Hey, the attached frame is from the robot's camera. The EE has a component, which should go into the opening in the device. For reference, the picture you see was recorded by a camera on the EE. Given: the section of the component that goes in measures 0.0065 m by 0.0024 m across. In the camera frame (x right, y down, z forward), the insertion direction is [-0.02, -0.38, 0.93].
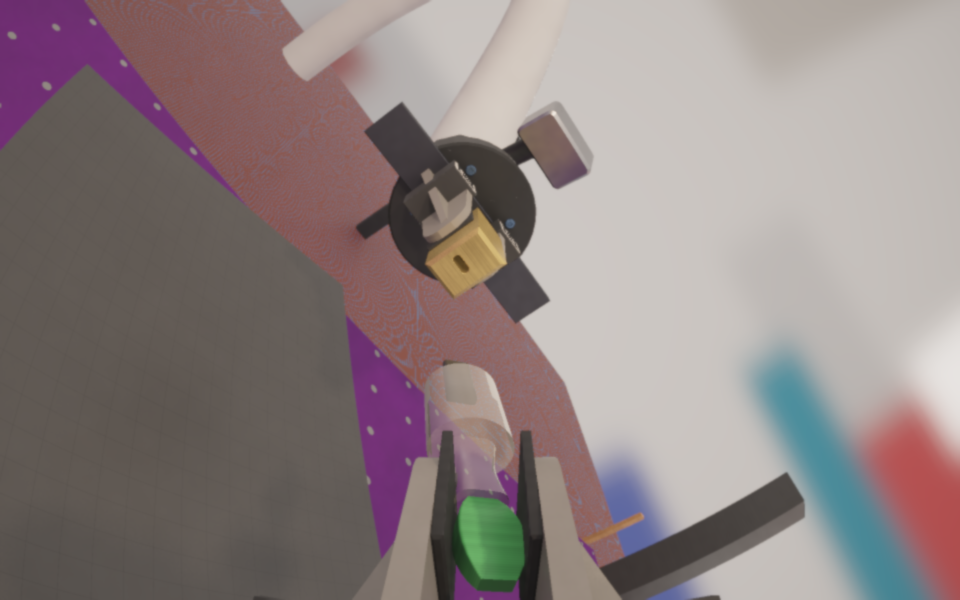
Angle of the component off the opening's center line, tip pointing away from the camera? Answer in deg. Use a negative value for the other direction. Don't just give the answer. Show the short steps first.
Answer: Tip at (455, 365)
50 mm back along its center line: (480, 503)
If it were straight, that would be at (447, 522)
The difference has a component of 18.9 px towards the camera
At about 4.34 px/mm, that's 18.9 / 4.34 = 4.4 mm
Its rear end leans asin(4.4 / 50) = 5° that way, so its tip points away from the camera
So: 5
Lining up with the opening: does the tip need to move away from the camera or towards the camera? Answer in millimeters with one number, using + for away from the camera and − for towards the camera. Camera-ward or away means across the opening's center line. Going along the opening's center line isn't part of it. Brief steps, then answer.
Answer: Tip at (455, 365), opening at (461, 264)
Gap along the axis ≈ 67.4 mm
Pushed straight in, it lands at (461, 273)
Its miss has a component of 9.3 px away from the camera
Scale that way ≈ 2.6 px/mm
Offset = 9.3 / 2.6 = 3.6 mm
So: -3.6
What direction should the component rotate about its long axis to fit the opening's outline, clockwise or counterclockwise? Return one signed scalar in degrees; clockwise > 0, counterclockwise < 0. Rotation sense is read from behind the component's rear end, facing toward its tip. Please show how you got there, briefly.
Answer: Across its tip, its midline runs from (442, 363) to (469, 367)
Matched to the opening, that would run from (447, 355) to (463, 374)
So it's rolled about 40° counterclockwise
So: 40
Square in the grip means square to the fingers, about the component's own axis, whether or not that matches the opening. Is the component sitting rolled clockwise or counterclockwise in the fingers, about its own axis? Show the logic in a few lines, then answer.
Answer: Across its tip, its midline runs from (442, 363) to (469, 367)
Square in the fingers, that would run from (442, 366) to (469, 364)
So it's rolled about 14° clockwise
So: clockwise
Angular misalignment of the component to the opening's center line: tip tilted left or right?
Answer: left
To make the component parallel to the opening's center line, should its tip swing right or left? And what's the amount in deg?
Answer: right, 6°
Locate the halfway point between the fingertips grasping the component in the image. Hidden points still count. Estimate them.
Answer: (486, 483)
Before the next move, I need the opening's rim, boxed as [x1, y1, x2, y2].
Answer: [452, 255, 469, 273]
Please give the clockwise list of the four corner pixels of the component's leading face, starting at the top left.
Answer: (443, 358), (470, 363), (467, 372), (441, 367)
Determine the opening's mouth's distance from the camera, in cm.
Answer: 17.8 cm
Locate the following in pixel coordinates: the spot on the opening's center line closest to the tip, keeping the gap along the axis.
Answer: (455, 352)
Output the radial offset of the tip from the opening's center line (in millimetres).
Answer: 3.6 mm
